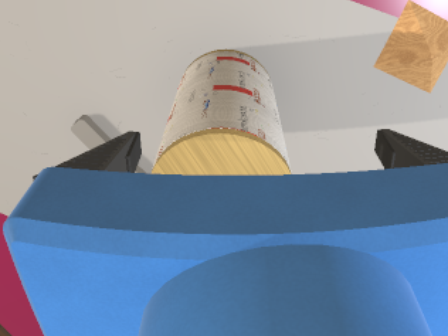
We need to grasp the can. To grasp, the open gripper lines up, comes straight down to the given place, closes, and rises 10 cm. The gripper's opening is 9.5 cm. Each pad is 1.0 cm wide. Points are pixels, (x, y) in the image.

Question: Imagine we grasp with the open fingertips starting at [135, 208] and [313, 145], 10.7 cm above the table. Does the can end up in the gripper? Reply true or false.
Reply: true
